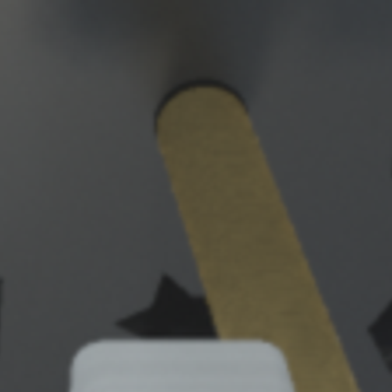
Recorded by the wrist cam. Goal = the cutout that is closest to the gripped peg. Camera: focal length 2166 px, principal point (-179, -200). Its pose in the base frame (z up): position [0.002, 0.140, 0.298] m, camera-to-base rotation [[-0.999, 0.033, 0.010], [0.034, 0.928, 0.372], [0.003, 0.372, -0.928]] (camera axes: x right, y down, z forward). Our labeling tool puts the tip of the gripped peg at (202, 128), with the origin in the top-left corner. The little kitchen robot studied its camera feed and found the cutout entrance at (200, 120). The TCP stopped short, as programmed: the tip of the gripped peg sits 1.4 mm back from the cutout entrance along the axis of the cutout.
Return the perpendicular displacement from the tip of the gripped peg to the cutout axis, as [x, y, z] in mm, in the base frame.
[-0.1, 0.1, 0.0]

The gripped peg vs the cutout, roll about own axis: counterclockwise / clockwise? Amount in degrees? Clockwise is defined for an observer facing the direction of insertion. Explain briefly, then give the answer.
Across its tip, its midline runs from (157, 128) to (248, 128)
Matched to the cutout, that would run from (157, 127) to (248, 129)
So it's rolled about 2° counterclockwise
=> counterclockwise, 2°

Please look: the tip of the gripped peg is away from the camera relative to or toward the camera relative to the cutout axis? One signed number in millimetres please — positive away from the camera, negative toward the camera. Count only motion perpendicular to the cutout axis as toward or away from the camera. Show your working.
Tip at (202, 128), cutout at (200, 120)
Gap along the axis ≈ 1.4 mm
Pushed straight in, it lands at (199, 120)
Its miss has a component of 0.7 px toward the camera
Scale that way ≈ 10.25 px/mm
Offset = 0.7 / 10.25 = 0.1 mm
=> -0.1

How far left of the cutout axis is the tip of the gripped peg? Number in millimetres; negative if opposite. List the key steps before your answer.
Tip at (202, 128), cutout at (200, 120)
Gap along the axis ≈ 1.4 mm
Pushed straight in, it lands at (199, 120)
Its miss has a component of 0.8 px left
Scale that way ≈ 11.91 px/mm
Offset = 0.8 / 11.91 = 0.1 mm
=> 0.1

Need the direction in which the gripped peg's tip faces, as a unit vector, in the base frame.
[0.00, 0.04, -1.00]

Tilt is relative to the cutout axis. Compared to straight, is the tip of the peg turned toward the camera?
No

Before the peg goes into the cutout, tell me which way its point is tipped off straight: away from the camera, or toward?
Away

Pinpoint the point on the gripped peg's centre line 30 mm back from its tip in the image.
(275, 331)

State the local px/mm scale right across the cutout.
11.9

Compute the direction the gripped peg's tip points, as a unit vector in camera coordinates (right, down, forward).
[-0.01, -0.34, 0.94]

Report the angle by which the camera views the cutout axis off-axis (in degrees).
32°

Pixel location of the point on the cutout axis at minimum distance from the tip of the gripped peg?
(203, 129)
